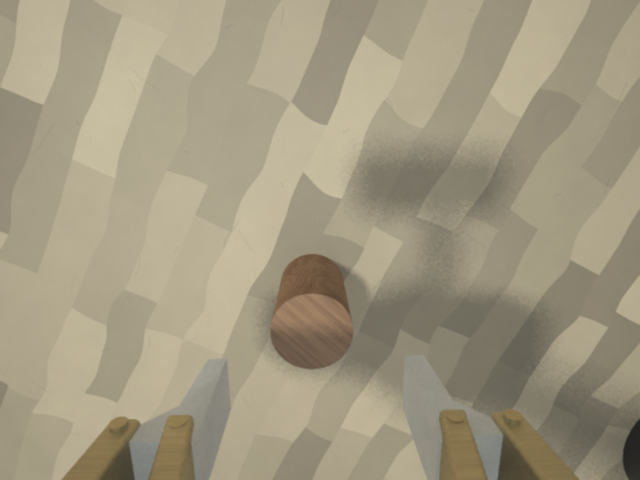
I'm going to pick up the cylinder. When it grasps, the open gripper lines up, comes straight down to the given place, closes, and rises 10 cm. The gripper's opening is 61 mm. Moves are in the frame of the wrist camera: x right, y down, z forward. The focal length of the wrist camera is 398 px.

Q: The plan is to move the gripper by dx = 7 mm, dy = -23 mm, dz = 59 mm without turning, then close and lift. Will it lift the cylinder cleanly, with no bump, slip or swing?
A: Yes.

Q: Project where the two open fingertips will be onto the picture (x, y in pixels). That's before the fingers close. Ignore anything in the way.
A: [269, 294] and [391, 292]

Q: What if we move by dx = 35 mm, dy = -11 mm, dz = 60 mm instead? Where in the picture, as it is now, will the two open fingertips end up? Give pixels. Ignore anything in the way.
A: [325, 318] and [447, 316]

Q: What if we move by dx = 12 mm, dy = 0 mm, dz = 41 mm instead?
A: [276, 351] and [410, 349]

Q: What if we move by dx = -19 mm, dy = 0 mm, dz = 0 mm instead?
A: [173, 384] and [348, 381]

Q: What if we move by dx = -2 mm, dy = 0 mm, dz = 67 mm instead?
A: [254, 337] and [372, 335]

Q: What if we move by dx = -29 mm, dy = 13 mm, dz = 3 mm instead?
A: [149, 419] and [321, 416]

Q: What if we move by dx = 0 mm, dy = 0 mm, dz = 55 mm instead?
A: [254, 343] and [379, 341]

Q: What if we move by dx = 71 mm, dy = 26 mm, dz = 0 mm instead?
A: [431, 460] and [604, 456]

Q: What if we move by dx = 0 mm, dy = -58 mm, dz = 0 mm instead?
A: [229, 220] and [403, 217]
